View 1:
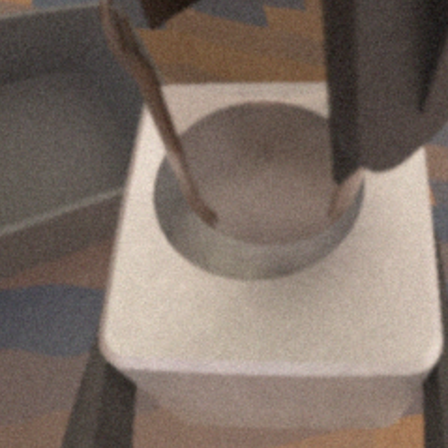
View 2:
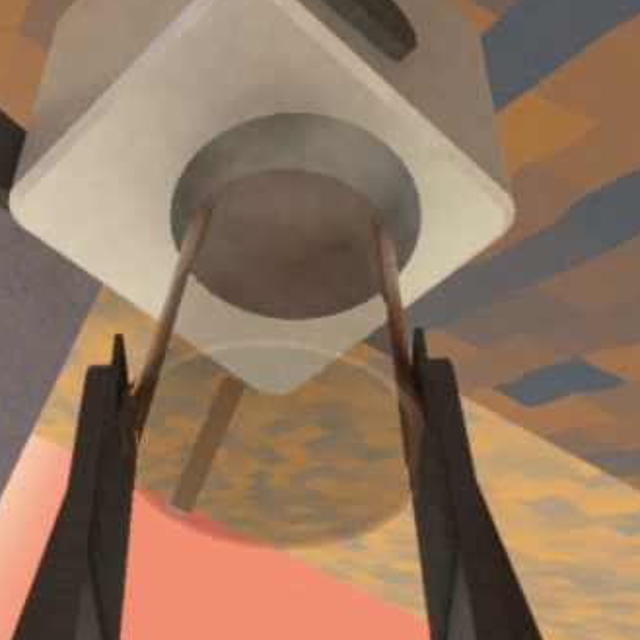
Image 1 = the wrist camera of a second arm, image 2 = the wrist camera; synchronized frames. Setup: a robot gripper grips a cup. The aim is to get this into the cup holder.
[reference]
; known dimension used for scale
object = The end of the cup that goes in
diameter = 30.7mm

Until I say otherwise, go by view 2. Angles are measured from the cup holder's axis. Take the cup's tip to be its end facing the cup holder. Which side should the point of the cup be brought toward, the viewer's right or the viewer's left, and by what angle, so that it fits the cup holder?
The viewer's left, 3°
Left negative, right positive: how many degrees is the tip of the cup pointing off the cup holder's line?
3°
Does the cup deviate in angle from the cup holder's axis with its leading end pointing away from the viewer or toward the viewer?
Toward
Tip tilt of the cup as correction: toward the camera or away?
As correction, the tip should be tilted 3° away from the camera.
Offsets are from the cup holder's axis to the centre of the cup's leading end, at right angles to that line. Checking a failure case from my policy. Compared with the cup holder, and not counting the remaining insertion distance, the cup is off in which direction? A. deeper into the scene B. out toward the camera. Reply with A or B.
A
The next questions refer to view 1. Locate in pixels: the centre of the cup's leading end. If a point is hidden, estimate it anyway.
(269, 163)
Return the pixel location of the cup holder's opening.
(257, 182)
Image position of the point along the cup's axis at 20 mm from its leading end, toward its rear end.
(268, 81)
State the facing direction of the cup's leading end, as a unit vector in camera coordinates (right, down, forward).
[-0.07, 0.54, 0.84]
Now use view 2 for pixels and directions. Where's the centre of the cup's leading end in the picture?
(289, 254)
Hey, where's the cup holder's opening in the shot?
(295, 223)
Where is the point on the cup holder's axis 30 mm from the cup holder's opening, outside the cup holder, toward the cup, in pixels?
(295, 360)
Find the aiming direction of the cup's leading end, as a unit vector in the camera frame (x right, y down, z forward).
[0.06, -0.74, 0.67]
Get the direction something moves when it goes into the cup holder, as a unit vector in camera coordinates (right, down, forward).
[0.01, -0.71, 0.71]
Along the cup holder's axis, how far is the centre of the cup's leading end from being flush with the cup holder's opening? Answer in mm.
4.1 mm
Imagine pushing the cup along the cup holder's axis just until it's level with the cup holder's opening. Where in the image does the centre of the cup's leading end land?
(289, 237)
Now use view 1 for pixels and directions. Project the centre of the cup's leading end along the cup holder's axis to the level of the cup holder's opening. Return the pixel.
(271, 176)
